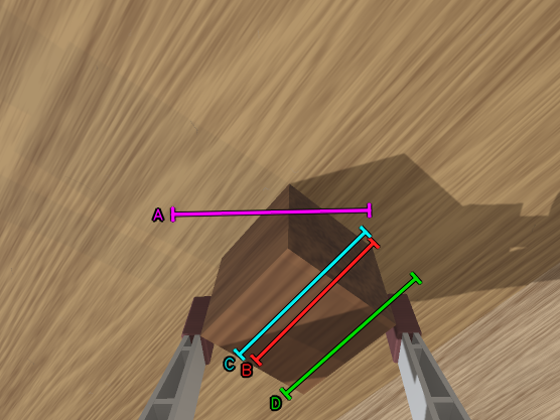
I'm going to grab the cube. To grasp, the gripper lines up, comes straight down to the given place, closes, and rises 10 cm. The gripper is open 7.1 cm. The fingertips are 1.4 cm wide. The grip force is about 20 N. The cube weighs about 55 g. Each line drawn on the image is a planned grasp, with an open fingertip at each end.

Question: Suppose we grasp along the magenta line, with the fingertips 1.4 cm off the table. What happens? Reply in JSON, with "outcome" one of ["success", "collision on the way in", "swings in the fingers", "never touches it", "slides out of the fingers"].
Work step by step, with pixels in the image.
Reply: Open fingertips: (172, 214) and (369, 210)
Way in: clear.
The fingers overlap it by 3.2 cm from their tips.
They meet a corner or a slope.
That's too steep for friction to hold.
Answer: {"outcome": "slides out of the fingers"}
